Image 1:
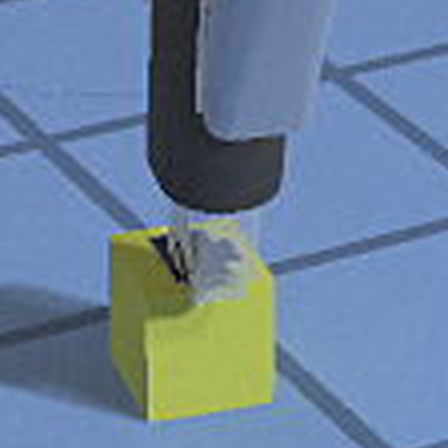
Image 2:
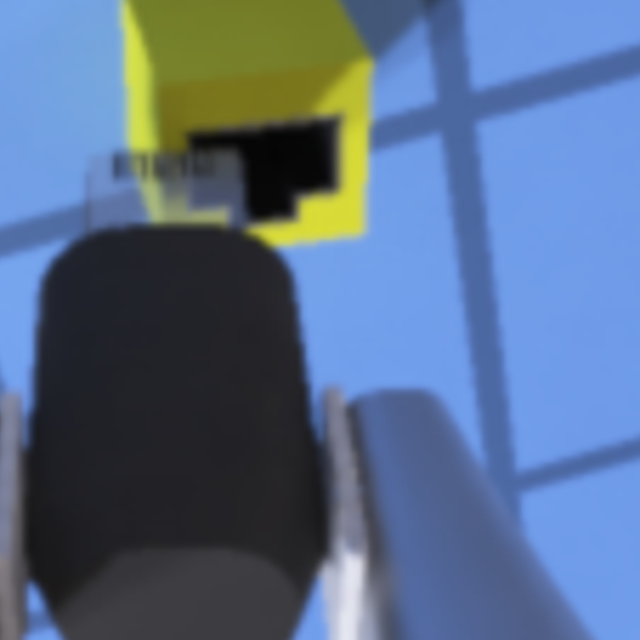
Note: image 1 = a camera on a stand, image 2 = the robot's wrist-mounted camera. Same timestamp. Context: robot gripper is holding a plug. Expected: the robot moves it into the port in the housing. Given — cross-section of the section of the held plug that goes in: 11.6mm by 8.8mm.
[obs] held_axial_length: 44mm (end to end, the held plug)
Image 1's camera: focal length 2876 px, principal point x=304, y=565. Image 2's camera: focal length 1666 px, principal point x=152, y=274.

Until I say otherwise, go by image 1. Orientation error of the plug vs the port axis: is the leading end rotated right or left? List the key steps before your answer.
Leading end at x=207, y=273
10 mm back along its center line: x=211, y=205
If it were straight, that would be at x=207, y=199
The difference has a component of 4.2 px right
At about 8.4 px/mm, that's 4.2 / 8.4 = 0.5 mm
Its tail end leans asin(0.5 / 10) = 3° that way, so its leading end points left
So: left
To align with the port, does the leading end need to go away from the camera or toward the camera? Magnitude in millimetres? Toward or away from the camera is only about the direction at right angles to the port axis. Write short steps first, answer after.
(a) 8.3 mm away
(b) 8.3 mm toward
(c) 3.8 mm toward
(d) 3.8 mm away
Image 1: leading end at x=207, y=273, port at x=189, y=256
Image 2: leading end at x=163, y=186, port at x=264, y=163
Let g be the gap along the axis, d the offset away from image 1's camera, and s the offset to the right in image 1
s ≈ 2.1 mm
In image 1 it looks -2.1 mm out along the axis: 0.88 g + 0.47 d = -2.1
In image 2 it looks -7.9 mm across the axis (right is positive): 0.8 d - 0.6 s = -7.9
Solving: g = 2.0 mm, d = -8.3 mm
So: a
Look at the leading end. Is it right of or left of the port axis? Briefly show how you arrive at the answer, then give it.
Leading end at x=207, y=273, port at x=189, y=256
Gap along the axis ≈ 2.1 mm
Pushed straight in, it lands at x=207, y=289
Its miss has a component of 17.4 px right
Scale that way ≈ 8.15 px/mm
Offset = 17.4 / 8.15 = 2.1 mm
So: right
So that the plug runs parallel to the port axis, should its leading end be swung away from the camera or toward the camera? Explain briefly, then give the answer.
If it were straight, the plug would be seen about 61° from end-on
It's seen about 53° from end-on
Its tail end leans 61 - 53 = 8° toward the camera, so its leading end points away from the camera
So: toward
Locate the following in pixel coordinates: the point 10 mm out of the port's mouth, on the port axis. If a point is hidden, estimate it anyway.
x=189, y=183
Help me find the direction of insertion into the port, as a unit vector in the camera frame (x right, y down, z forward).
[-0.02, 0.83, 0.56]
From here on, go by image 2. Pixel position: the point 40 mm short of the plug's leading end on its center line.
x=176, y=567
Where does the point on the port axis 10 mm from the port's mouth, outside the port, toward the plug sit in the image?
x=294, y=234
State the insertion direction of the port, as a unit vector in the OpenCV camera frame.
[-0.17, -0.58, 0.80]
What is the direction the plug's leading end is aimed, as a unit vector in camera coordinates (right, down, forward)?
[-0.01, -0.60, 0.80]
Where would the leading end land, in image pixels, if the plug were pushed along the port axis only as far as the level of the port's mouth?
x=158, y=171
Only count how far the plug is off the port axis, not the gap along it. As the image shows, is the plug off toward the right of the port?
No
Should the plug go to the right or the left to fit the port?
It should go to the right.
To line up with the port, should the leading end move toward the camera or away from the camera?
away
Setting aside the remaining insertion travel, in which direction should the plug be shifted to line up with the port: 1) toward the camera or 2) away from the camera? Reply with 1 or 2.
2
